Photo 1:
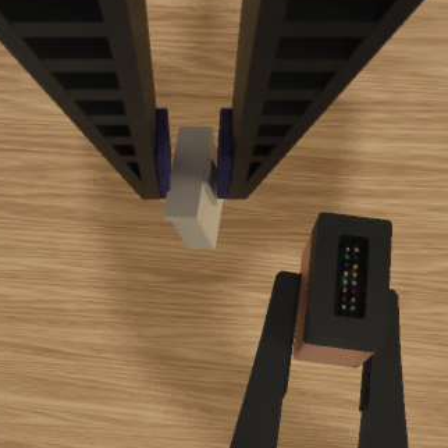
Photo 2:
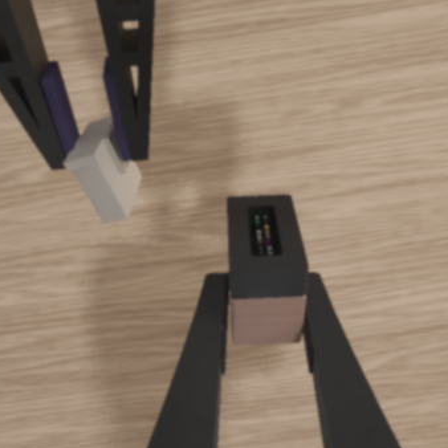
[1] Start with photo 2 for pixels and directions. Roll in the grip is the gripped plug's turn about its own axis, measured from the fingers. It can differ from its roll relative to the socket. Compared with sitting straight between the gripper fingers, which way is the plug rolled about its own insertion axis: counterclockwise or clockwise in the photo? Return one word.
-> clockwise
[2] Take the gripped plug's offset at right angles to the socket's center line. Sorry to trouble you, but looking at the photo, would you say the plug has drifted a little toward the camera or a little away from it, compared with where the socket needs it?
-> away
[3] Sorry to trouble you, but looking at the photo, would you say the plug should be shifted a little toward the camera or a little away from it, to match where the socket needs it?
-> toward
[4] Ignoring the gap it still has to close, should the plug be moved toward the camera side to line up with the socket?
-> Yes
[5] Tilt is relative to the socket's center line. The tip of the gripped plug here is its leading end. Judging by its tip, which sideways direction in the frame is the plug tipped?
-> Right
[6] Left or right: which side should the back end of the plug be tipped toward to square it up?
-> Right
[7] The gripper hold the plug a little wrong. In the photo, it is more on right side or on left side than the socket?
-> Left side
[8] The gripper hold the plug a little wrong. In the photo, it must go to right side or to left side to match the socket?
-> Right side
